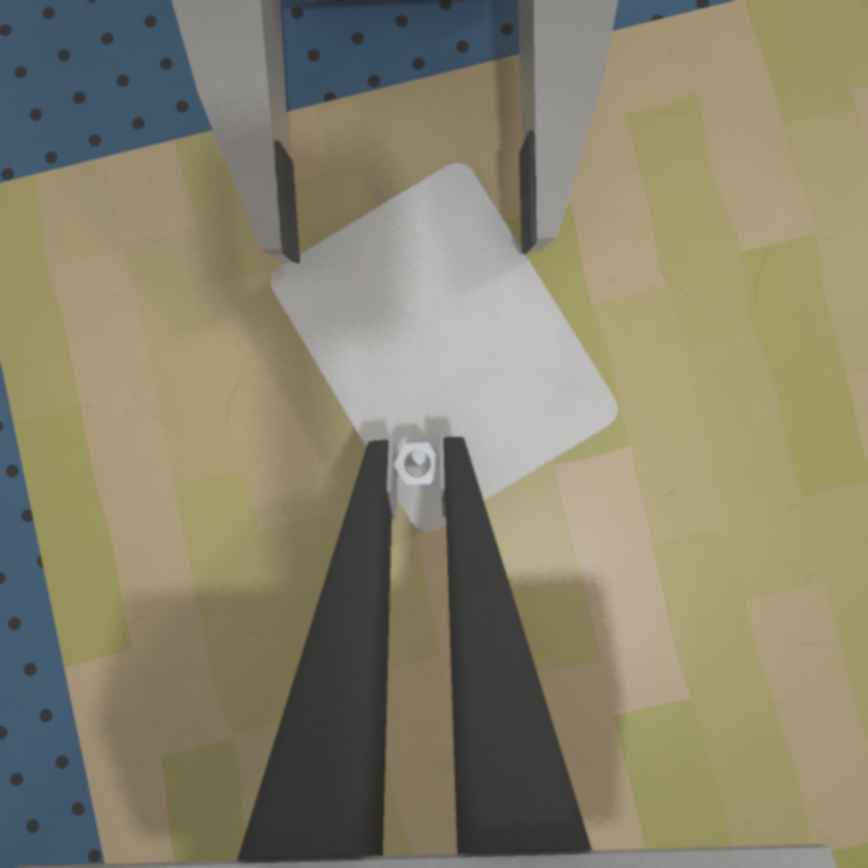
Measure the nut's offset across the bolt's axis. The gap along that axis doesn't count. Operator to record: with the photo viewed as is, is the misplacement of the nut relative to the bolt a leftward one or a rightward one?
Leftward
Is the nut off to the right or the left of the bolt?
It's off to the left.
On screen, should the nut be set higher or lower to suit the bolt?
higher
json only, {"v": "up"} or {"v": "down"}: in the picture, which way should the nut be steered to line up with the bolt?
{"v": "up"}
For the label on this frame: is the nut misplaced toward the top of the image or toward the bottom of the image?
Bottom
